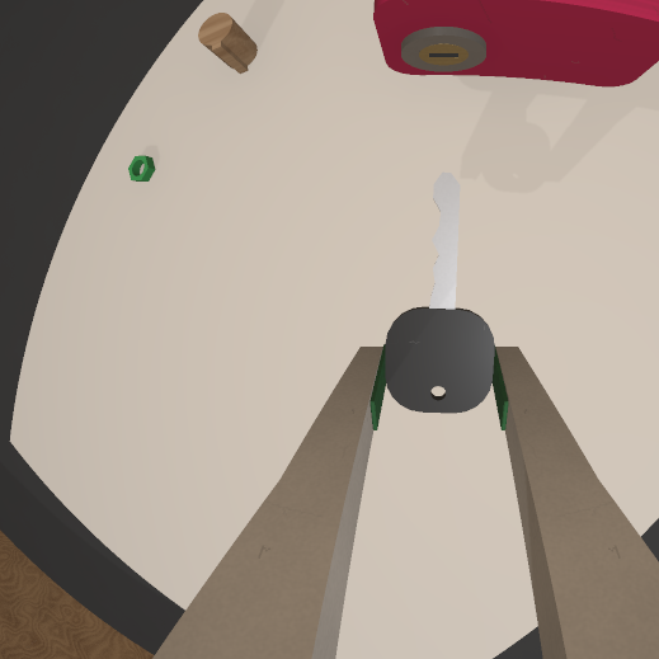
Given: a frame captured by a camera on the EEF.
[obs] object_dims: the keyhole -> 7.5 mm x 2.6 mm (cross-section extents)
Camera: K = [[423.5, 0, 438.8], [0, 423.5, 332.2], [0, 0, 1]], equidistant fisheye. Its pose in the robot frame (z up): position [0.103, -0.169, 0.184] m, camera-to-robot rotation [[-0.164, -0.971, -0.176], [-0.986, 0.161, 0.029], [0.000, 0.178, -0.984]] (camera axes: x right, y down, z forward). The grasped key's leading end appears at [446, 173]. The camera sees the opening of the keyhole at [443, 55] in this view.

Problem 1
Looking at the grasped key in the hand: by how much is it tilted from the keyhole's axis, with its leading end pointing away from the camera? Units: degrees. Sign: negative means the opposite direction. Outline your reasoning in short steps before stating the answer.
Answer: If it were straight, the grasped key would be seen about 79° from end-on
It's seen about 81° from end-on
Its back end leans 81 - 79 = 2° away from the camera, so its leading end points toward the camera
Answer: -2
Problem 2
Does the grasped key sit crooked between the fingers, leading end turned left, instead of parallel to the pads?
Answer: No
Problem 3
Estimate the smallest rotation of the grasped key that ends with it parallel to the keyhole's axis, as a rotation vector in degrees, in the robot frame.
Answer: [0, 3, 2]
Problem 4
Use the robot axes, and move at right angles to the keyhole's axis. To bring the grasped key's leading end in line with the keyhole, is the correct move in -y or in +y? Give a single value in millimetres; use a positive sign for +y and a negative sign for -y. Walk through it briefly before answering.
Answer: Move right ≈ -0.6 mm, along [-0.16, -0.99, 0.01]
Move away from the camera ≈ -0.2 mm, along [0.00, -0.01, -1.00]
y: -0.6 × -0.99 + -0.2 × -0.01 = 0.6 mm
Answer: 0.6
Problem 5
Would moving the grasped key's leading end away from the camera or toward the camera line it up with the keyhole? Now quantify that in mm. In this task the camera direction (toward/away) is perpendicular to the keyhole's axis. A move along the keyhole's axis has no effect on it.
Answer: 0.2 mm toward
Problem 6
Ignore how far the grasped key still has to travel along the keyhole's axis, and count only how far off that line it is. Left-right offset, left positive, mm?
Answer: -0.6 mm
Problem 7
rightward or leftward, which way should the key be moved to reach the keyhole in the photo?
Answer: leftward
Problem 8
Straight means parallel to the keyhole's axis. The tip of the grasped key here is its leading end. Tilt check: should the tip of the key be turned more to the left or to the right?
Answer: left
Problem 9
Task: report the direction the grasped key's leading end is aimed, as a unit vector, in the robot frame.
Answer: [0.98, -0.20, 0.04]
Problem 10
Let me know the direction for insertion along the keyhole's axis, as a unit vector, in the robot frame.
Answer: [0.99, -0.16, 0.00]
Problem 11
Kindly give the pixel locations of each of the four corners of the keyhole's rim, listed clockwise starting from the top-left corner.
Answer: [429, 52], [458, 53], [458, 57], [429, 57]
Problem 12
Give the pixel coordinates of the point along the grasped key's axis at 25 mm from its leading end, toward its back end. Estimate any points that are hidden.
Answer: [442, 272]
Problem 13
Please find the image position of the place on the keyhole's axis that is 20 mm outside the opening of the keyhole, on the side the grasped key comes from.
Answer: [443, 124]
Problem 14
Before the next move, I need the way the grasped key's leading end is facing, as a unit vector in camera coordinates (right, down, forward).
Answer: [0.04, -0.97, -0.22]
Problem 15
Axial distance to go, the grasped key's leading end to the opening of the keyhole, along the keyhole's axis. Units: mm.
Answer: 32.9 mm
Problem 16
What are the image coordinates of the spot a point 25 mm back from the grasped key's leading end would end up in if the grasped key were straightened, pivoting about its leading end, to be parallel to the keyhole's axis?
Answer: [446, 273]
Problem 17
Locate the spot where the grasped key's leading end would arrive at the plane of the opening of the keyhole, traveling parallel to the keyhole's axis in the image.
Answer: [446, 55]
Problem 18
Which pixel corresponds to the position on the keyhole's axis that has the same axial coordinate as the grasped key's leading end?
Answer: [443, 172]
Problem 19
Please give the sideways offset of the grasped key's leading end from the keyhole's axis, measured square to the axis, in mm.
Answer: 0.7
